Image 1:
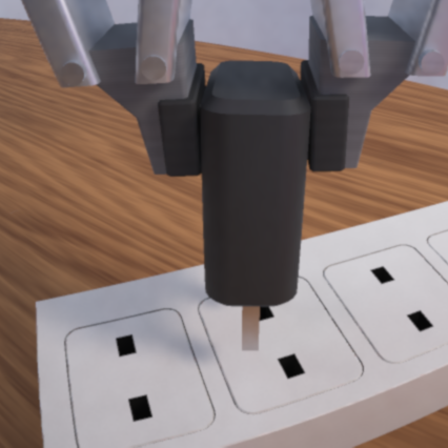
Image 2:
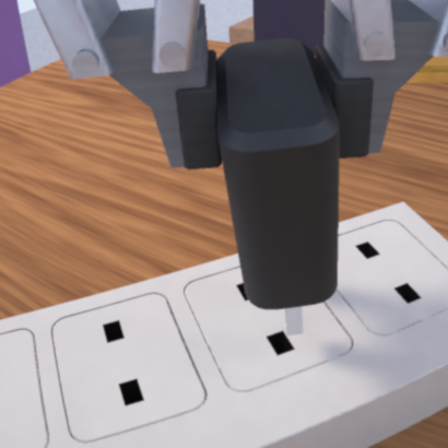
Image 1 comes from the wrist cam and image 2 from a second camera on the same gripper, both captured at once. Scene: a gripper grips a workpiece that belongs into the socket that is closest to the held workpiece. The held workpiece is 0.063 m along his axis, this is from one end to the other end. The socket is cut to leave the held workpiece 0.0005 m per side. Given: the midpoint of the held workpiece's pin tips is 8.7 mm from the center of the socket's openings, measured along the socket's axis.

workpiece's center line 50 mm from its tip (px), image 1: (253, 136)

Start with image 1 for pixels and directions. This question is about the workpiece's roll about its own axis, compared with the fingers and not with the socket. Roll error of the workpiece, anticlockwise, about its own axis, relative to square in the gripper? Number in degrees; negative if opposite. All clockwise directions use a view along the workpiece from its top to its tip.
0
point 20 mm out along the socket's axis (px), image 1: (275, 285)

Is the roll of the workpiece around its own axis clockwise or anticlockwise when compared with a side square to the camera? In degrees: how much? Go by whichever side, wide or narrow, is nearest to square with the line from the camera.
anticlockwise, 1 degree
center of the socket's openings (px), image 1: (275, 337)
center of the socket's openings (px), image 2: (263, 315)
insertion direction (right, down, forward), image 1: [0.01, 0.85, 0.53]
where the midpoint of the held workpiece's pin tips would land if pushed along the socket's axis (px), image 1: (250, 336)

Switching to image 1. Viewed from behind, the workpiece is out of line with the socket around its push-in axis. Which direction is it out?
Clockwise
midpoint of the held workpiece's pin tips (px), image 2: (288, 292)
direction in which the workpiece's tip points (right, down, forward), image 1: [-0.04, 0.91, 0.42]

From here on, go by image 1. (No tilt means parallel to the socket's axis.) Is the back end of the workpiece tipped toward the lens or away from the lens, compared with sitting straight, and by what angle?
Away from the lens, 7°

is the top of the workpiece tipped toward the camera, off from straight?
no
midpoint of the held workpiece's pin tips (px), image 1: (249, 315)
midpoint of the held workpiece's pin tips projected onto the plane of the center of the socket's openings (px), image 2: (288, 314)
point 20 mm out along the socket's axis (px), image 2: (259, 261)
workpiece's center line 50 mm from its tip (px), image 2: (274, 136)
